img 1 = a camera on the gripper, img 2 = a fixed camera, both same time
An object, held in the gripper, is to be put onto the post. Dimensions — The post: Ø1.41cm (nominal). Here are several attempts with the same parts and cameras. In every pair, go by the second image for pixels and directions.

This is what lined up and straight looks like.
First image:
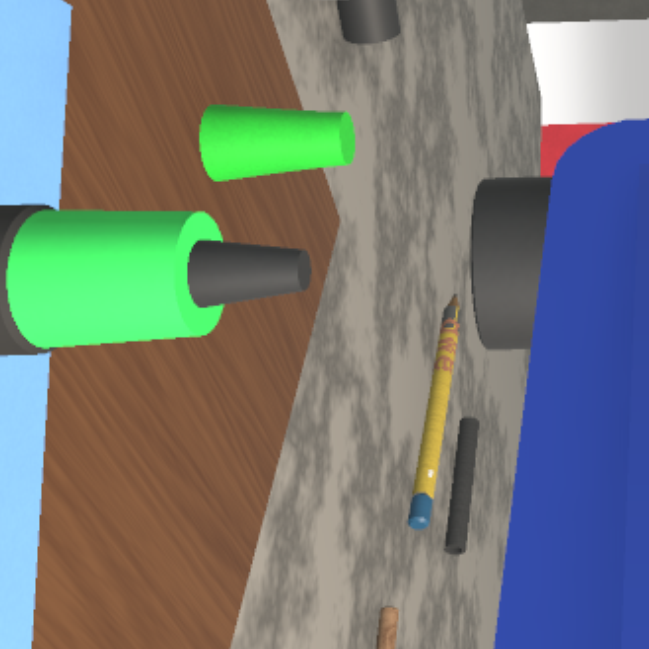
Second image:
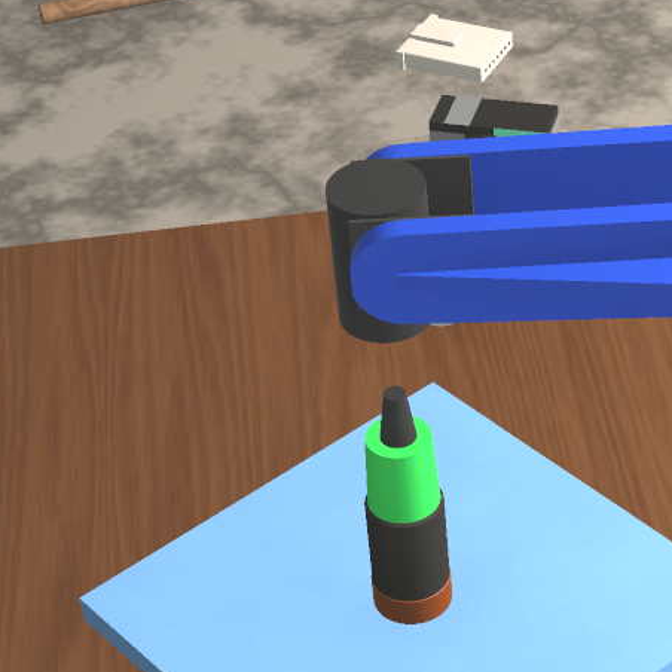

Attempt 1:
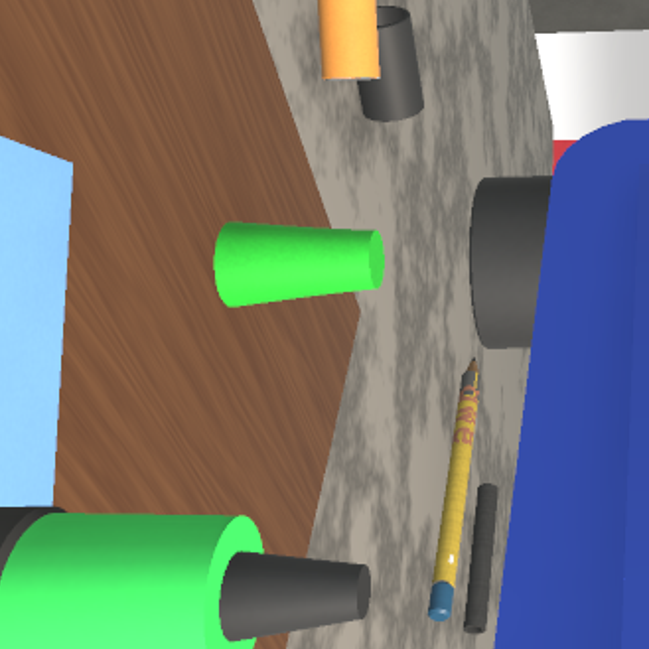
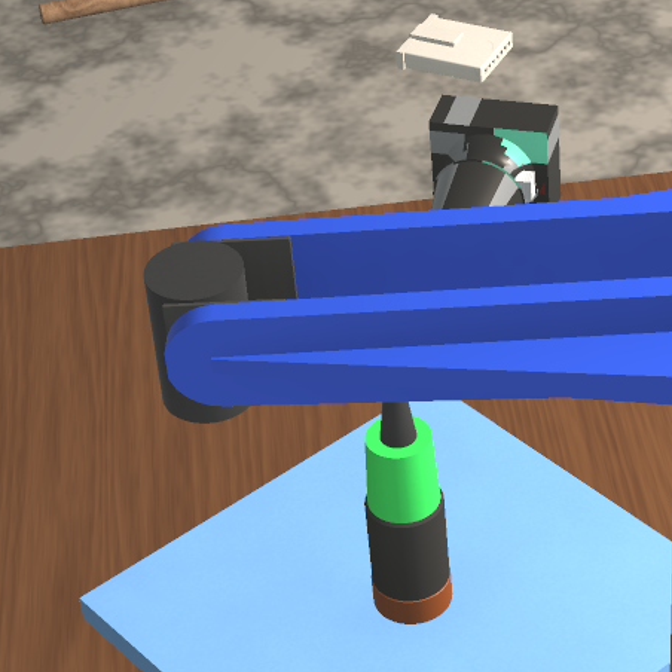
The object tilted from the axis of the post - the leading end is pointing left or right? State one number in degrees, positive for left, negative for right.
1
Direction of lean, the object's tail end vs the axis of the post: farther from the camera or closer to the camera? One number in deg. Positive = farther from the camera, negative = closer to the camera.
0
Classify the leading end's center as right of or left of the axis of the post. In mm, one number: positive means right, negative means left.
-34
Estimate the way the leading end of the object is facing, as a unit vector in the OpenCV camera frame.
[0.05, 0.80, 0.60]

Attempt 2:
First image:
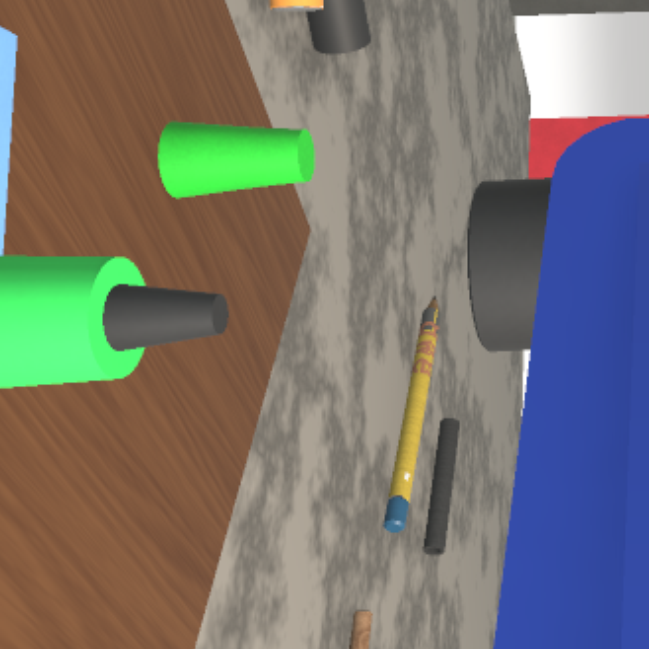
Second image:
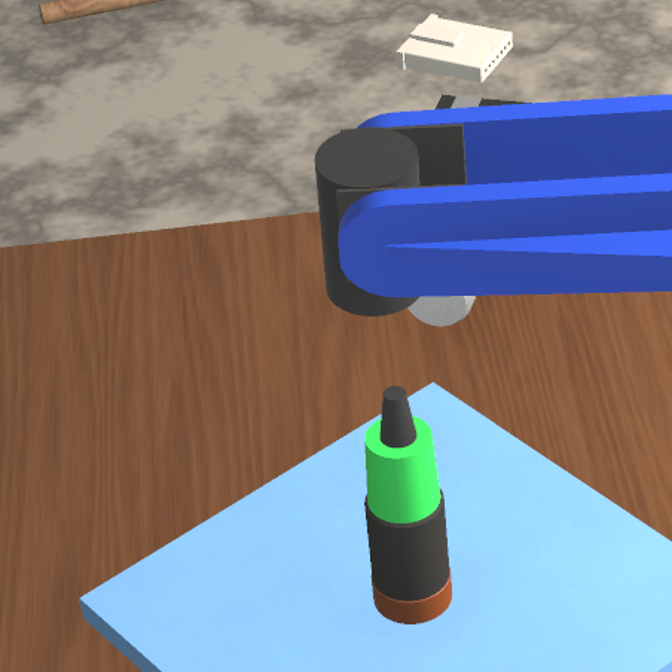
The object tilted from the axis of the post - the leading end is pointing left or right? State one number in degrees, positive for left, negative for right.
1
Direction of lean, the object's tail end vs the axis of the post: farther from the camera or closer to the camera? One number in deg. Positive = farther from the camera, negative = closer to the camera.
-2
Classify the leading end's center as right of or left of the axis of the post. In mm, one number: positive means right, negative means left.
-2
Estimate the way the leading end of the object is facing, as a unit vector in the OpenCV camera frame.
[0.04, 0.78, 0.62]
